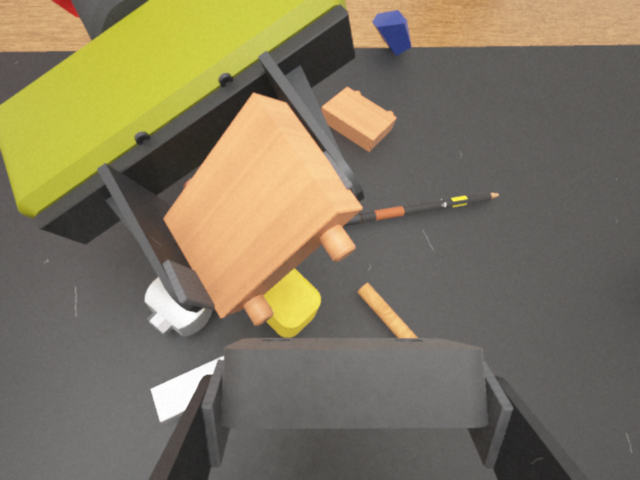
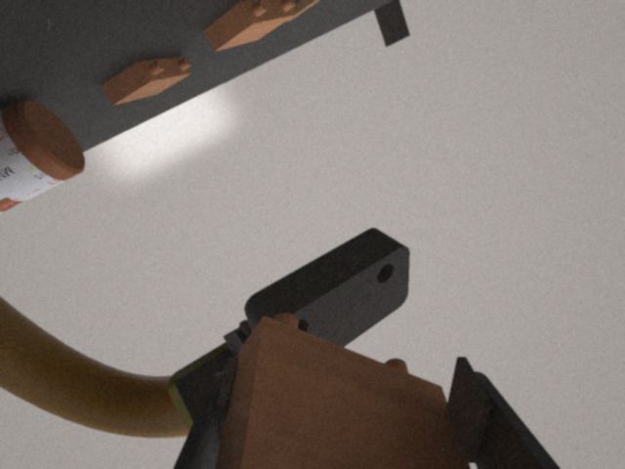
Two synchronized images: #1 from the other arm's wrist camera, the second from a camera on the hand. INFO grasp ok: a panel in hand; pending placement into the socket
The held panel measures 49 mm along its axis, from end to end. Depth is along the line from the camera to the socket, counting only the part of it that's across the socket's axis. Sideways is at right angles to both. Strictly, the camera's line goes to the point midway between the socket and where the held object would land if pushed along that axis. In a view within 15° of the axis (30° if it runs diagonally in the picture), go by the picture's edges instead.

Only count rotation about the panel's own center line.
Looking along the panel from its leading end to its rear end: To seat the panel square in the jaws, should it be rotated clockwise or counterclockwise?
clockwise
